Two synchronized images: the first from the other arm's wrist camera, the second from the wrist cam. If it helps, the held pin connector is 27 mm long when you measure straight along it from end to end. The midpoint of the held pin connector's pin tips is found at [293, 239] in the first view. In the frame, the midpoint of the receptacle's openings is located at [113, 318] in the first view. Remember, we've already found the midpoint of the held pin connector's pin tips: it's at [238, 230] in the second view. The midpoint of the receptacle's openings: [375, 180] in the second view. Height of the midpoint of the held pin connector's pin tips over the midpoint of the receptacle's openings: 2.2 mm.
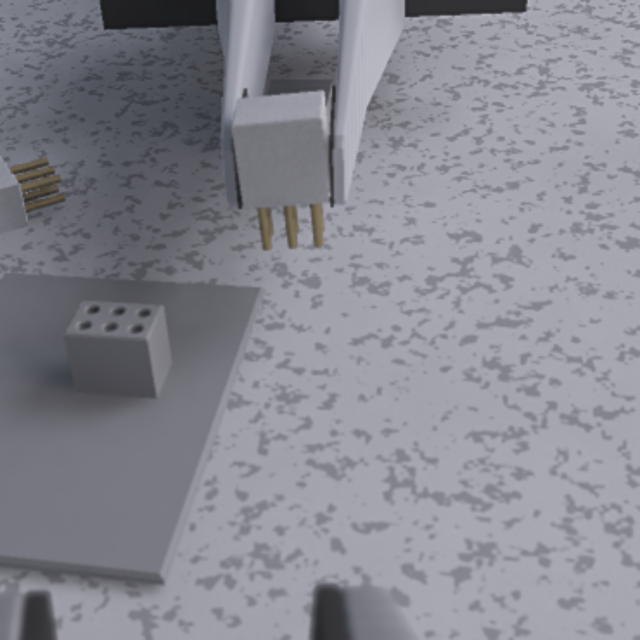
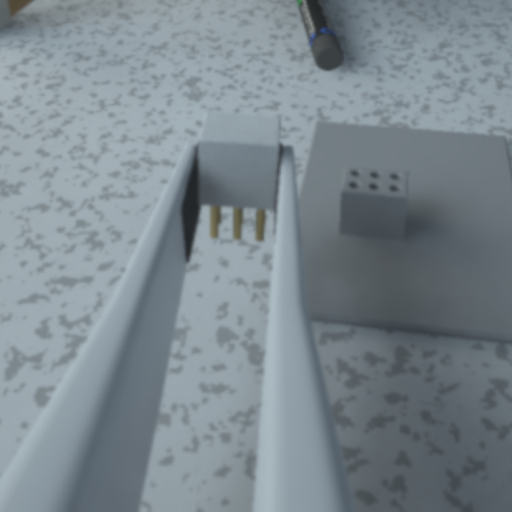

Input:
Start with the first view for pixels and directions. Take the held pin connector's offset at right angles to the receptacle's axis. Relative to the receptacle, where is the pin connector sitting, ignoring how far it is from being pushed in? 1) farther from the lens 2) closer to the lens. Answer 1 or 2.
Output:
1
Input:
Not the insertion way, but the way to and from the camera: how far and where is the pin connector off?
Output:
17 mm too far from the camera
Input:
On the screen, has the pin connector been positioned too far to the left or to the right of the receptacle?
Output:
It has been positioned too far to the right.
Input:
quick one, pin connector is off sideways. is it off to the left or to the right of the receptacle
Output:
to the right
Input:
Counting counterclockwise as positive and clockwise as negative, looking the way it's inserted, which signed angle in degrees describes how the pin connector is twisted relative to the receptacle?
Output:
7°
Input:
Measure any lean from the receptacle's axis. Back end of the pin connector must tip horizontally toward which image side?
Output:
Right
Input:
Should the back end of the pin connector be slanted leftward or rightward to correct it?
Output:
It should be slanted rightward.
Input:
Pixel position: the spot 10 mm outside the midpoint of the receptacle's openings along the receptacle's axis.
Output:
[105, 273]
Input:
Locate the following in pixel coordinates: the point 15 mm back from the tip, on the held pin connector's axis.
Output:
[285, 170]
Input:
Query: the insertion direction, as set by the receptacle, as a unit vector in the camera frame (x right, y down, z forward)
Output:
[0.08, 0.72, 0.69]
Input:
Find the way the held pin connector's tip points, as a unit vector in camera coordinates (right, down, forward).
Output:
[0.14, 0.71, 0.69]
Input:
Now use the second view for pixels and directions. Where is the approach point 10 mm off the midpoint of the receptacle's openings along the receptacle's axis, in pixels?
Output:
[377, 147]
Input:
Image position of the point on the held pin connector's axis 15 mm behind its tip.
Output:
[239, 176]
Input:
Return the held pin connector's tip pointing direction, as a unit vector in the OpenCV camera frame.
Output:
[-0.05, 0.86, 0.51]
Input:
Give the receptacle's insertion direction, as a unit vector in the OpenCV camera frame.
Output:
[0.01, 0.86, 0.51]
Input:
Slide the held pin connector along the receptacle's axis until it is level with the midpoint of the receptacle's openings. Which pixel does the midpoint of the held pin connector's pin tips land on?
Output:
[238, 237]
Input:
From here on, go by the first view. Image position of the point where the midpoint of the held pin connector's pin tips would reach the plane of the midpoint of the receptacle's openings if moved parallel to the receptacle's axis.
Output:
[294, 249]
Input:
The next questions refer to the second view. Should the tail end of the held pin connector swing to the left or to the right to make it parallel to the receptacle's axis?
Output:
Left
